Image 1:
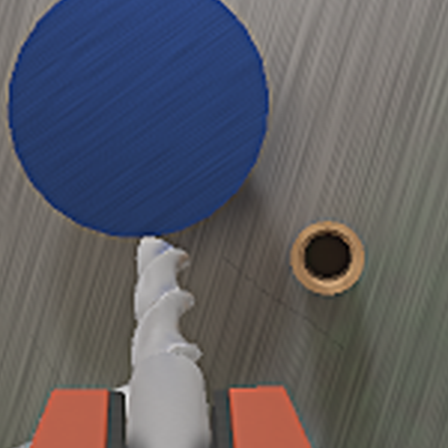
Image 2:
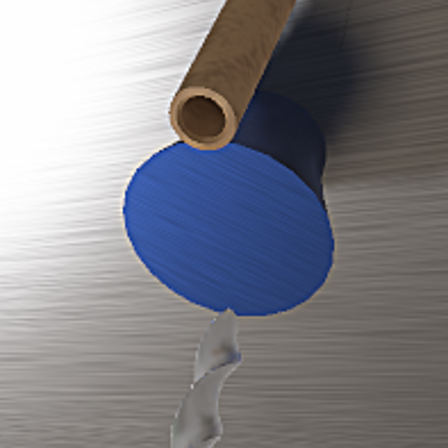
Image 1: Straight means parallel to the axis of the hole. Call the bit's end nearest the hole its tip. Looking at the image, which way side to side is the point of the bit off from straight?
Left
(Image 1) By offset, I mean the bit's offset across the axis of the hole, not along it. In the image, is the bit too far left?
Yes
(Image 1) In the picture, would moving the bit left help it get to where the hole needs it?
No
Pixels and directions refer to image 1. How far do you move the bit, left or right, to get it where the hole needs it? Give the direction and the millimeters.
27 mm right
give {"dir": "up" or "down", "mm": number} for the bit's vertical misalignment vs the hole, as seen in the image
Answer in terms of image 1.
{"dir": "up", "mm": 1}
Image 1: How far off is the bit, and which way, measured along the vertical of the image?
1 mm toward the top
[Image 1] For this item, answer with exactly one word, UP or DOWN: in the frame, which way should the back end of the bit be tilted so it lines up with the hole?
UP
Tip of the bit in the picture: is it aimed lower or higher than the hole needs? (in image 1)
higher
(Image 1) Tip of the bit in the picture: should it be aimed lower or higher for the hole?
lower
